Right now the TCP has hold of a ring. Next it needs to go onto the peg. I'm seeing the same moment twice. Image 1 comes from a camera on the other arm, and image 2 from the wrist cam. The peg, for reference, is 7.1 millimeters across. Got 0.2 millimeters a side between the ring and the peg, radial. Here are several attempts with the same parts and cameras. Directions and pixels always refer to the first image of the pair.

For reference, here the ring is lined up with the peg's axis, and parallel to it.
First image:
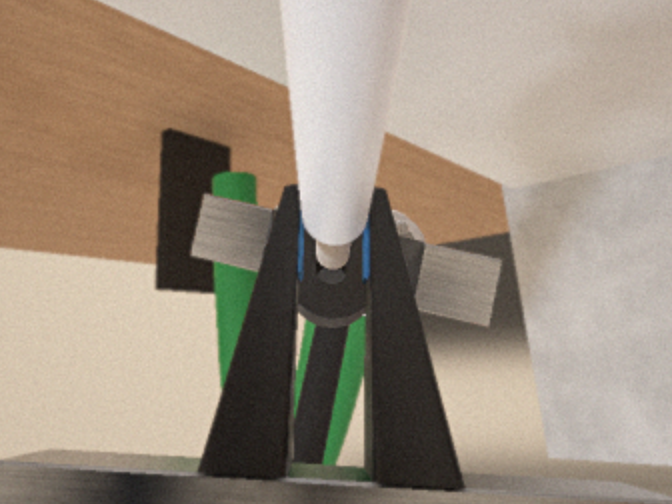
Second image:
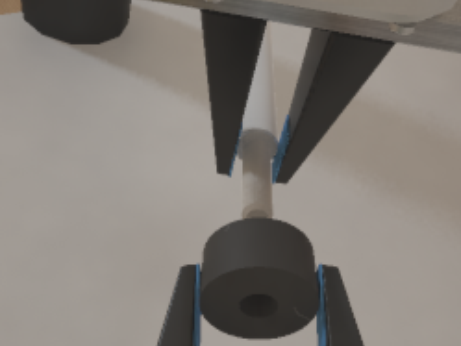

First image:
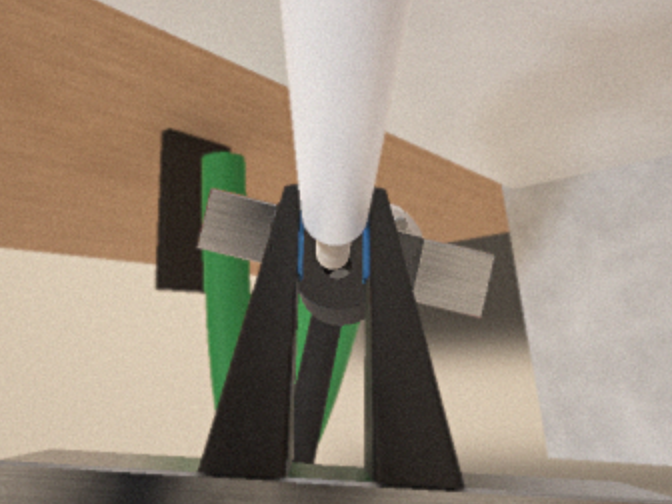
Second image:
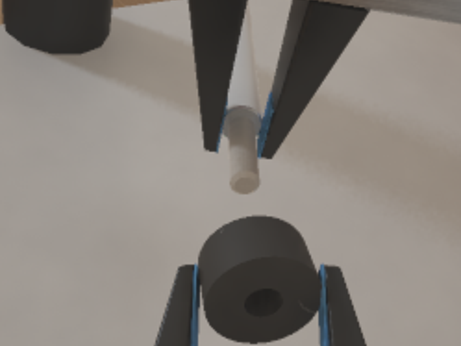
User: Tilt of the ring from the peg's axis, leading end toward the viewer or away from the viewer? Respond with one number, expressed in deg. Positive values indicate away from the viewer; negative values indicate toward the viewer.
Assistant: 7
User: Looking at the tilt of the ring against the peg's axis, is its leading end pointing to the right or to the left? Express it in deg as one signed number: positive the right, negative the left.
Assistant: -6
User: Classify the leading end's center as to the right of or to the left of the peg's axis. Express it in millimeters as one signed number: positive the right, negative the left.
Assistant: 1.2
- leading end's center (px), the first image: (337, 264)
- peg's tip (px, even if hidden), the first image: (332, 254)
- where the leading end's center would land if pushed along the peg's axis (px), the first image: (339, 239)
